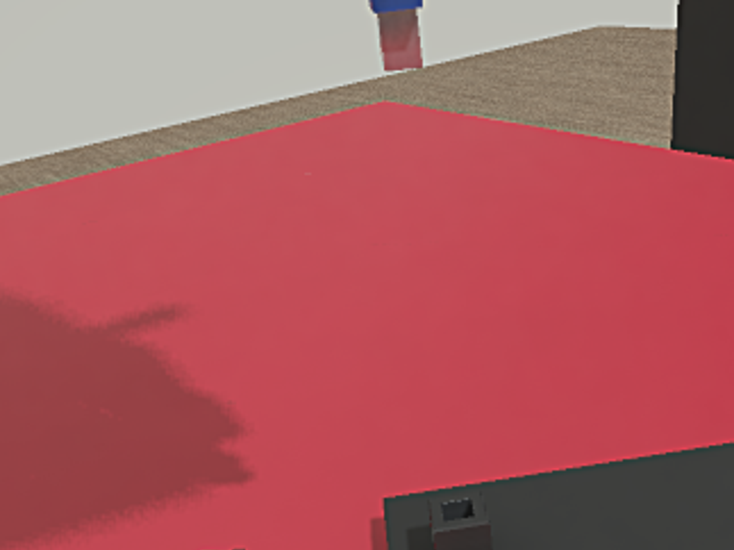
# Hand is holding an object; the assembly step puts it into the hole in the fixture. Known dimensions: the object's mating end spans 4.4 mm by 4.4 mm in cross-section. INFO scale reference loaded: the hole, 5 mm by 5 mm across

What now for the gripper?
It's lined up and straight, so guide it straight in.
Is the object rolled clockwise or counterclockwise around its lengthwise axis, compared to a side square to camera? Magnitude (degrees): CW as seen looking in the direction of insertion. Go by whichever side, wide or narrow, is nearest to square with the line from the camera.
Unclear from this view: probably between 6 degrees clockwise and 23 degrees counterclockwise. I'd look again from closer, or from another side.
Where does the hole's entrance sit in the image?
[457, 509]
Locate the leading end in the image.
[402, 67]
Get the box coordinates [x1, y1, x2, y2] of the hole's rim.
[440, 498, 475, 521]
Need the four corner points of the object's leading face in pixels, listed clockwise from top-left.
[382, 66], [419, 62], [423, 67], [384, 72]
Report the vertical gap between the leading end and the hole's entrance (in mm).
63.7
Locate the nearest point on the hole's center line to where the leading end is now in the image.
[402, 67]
